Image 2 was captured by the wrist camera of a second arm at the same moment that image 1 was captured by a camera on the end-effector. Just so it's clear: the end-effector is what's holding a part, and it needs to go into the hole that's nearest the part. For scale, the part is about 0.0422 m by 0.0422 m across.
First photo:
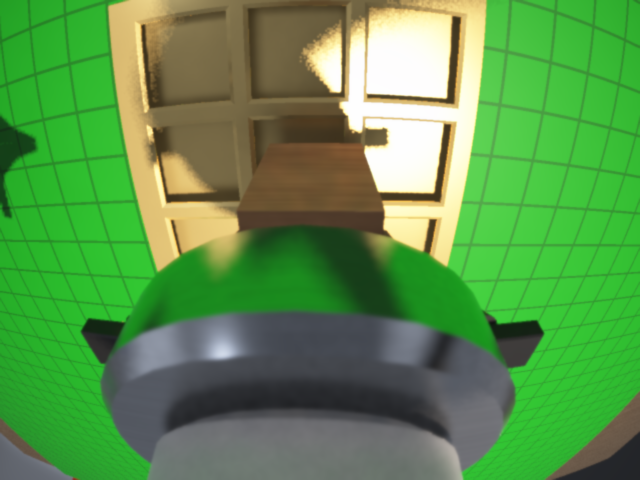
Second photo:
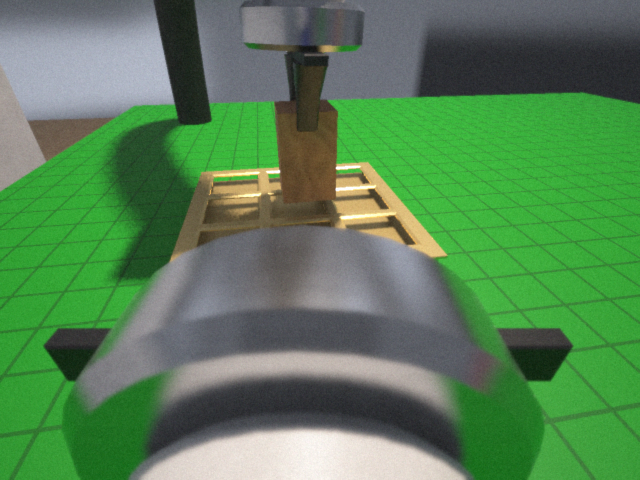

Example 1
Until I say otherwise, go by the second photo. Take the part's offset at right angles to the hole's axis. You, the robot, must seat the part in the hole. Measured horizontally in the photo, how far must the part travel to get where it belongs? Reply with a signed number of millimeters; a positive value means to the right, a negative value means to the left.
-8 mm
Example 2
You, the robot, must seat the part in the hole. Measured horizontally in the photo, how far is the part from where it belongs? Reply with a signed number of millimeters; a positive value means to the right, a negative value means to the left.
+8 mm
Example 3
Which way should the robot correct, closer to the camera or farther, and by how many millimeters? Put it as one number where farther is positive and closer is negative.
-9 mm
